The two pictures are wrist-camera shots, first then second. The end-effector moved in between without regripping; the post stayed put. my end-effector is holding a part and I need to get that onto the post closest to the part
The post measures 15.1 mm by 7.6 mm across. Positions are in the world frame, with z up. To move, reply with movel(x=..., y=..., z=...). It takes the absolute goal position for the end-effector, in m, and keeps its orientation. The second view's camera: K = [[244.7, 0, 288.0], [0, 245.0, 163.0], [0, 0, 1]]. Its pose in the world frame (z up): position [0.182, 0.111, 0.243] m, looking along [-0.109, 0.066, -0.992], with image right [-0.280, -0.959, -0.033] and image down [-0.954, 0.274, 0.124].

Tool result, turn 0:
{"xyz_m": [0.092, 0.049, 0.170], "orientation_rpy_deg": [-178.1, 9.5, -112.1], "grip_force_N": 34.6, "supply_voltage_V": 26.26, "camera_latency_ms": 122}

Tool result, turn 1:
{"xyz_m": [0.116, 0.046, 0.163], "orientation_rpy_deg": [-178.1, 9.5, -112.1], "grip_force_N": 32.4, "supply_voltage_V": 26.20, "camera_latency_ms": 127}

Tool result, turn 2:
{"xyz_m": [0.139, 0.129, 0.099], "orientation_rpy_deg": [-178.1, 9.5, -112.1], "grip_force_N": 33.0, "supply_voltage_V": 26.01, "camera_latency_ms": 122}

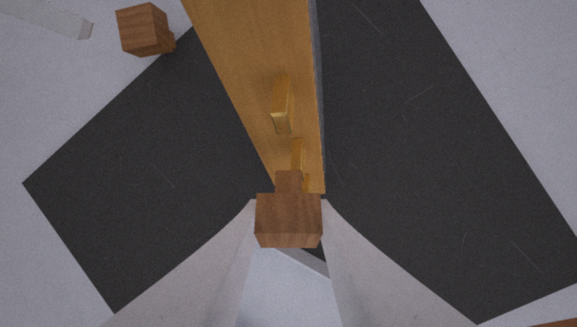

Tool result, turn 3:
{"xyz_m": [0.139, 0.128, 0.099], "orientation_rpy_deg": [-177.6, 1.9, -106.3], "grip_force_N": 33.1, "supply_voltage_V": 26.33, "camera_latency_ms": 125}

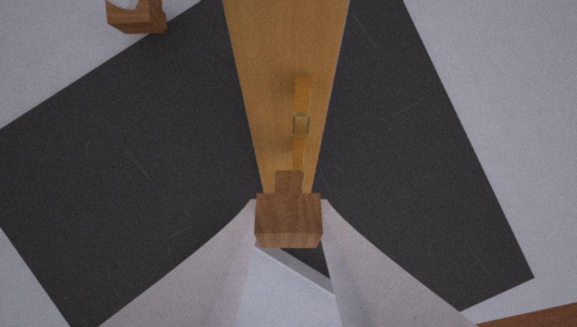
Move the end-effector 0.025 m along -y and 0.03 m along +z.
movel(x=0.139, y=0.103, z=0.129)

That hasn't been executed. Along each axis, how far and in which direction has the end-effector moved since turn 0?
[0.047, 0.079, -0.071]
